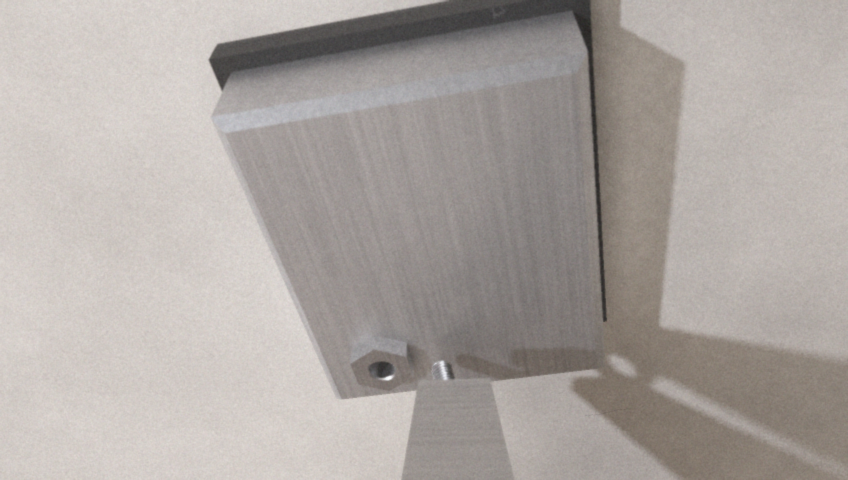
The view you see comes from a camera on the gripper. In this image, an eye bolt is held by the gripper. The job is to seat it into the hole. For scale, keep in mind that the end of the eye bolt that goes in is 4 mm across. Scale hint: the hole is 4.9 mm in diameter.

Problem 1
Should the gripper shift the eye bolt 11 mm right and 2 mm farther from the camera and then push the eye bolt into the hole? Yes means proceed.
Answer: No. That move goes the wrong way. Tilt the eye bolt's back end 9 deg left and 4 deg farther from the camera, pivoting on its tip. Move the eye bolt 11 mm left and 2 mm farther from the camera. Then slide it straight in.
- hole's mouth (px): (381, 370)
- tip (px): (441, 367)
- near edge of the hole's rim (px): (381, 362)
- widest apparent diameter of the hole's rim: 26 px
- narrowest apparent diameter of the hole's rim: 17 px
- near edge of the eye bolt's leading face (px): (442, 359)
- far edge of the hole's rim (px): (382, 379)
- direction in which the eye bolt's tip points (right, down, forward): [-0.16, -0.58, 0.79]
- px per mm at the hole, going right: 5.4
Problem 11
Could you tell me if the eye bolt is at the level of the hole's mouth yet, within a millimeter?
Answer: yes
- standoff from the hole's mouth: 0 mm
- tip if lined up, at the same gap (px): (381, 372)
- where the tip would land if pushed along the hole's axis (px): (441, 365)
